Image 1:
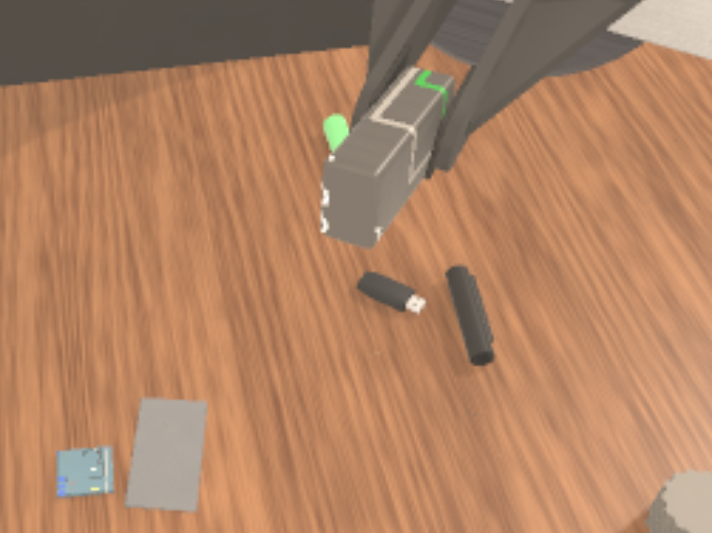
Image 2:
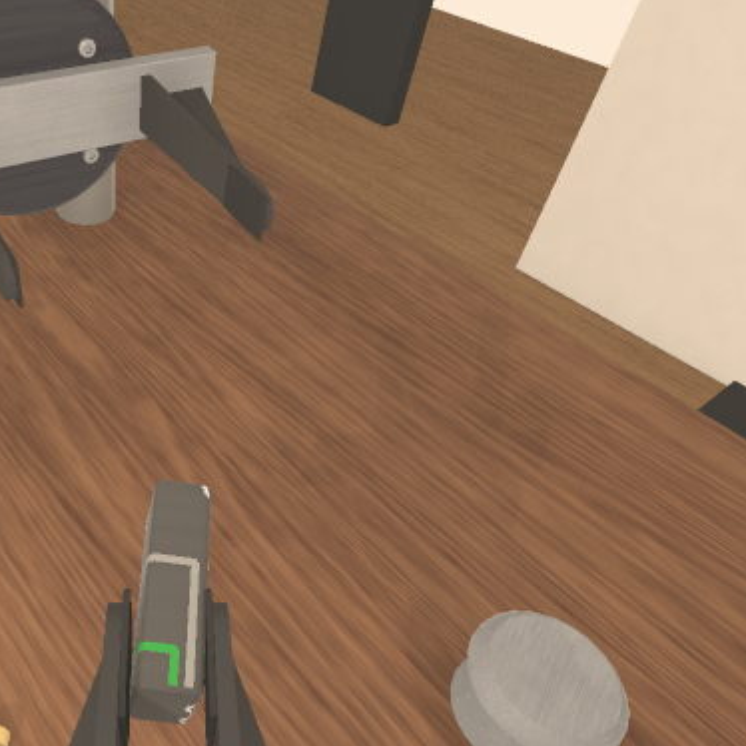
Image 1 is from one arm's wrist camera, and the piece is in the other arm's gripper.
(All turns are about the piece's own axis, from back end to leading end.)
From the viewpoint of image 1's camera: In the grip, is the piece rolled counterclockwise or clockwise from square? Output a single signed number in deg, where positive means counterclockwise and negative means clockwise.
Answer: 8
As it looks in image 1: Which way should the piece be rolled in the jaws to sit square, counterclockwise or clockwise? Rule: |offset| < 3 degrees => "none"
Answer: clockwise
